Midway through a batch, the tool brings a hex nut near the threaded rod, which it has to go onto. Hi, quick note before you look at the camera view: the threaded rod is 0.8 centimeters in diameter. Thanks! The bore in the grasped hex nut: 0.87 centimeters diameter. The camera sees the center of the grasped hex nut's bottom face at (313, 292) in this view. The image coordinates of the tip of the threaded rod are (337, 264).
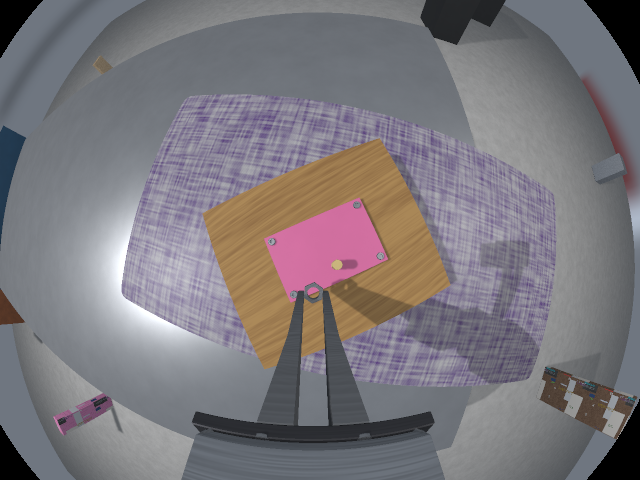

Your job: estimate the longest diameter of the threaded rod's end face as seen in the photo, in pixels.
10

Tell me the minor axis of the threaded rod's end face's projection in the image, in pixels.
10

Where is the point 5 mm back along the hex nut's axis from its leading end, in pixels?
(313, 293)

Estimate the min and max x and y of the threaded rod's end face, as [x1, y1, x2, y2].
[332, 259, 342, 269]

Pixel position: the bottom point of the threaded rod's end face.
(337, 269)

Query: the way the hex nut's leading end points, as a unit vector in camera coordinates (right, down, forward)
[0.00, 0.08, 1.00]

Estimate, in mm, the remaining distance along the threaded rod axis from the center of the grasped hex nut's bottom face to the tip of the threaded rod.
Hard to tell from nearly end-on: probably 0 to 10 mm. A look from the side would help.

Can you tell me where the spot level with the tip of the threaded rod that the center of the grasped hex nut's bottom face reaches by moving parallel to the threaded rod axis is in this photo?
(313, 291)

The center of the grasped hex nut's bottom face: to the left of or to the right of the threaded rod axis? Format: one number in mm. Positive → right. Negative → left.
-17.9

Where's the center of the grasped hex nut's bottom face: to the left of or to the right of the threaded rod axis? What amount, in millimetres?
17.9 mm left

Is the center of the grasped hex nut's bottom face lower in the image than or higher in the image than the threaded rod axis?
Lower

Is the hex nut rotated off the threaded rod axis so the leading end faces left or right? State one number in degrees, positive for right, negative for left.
-2
